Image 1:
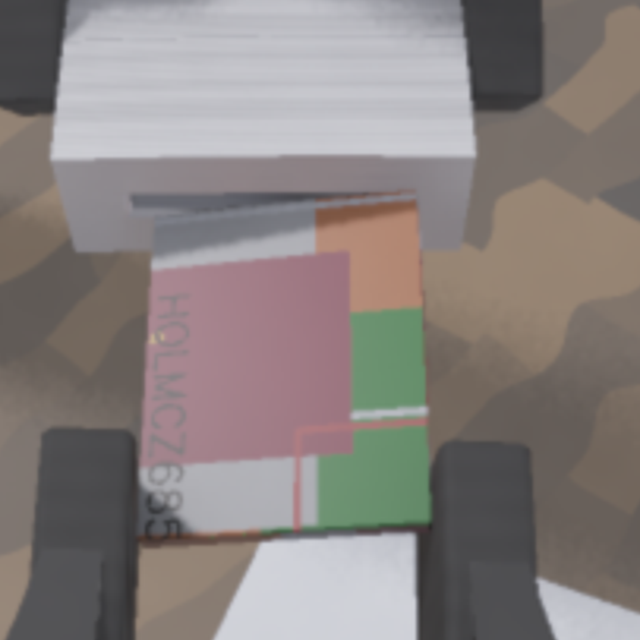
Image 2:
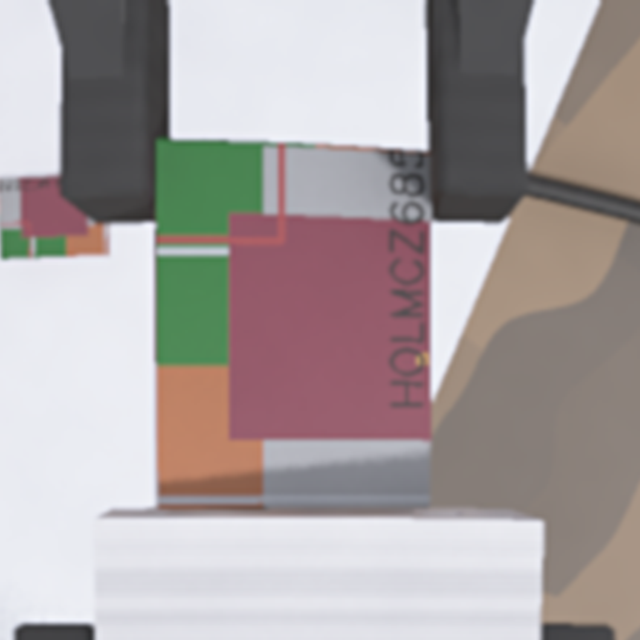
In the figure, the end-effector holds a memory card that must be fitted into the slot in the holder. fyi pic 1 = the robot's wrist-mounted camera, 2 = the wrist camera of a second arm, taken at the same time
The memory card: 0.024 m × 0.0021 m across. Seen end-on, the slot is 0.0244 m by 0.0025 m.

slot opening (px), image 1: (264, 204)
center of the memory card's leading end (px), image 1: (285, 207)
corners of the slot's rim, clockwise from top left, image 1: (129, 198), (400, 196), (398, 212), (132, 214)
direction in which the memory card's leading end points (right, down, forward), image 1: [0.04, -0.92, 0.38]
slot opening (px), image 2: (315, 512)
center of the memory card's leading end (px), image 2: (294, 508)
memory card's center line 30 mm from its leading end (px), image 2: (294, 166)
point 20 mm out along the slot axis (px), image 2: (316, 283)
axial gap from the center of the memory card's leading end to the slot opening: 0 mm
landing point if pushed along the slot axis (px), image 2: (294, 512)
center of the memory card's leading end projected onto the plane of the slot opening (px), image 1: (285, 204)
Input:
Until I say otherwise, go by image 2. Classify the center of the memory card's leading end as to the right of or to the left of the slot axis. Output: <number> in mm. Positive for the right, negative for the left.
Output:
-2
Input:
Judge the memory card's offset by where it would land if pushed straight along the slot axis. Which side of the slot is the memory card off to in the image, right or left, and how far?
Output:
Left, 2 mm
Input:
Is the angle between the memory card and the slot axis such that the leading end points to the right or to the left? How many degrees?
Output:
0.0°
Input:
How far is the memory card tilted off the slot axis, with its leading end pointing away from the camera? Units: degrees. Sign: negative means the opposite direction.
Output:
0.0
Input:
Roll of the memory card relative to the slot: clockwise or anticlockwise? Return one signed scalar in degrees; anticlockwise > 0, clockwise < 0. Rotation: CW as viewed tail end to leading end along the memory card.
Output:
+9.8
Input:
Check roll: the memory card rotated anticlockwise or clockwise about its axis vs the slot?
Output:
anticlockwise
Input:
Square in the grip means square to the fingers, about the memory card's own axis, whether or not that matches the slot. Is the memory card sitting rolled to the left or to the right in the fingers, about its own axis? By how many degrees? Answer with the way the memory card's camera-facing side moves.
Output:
right, 13.9°
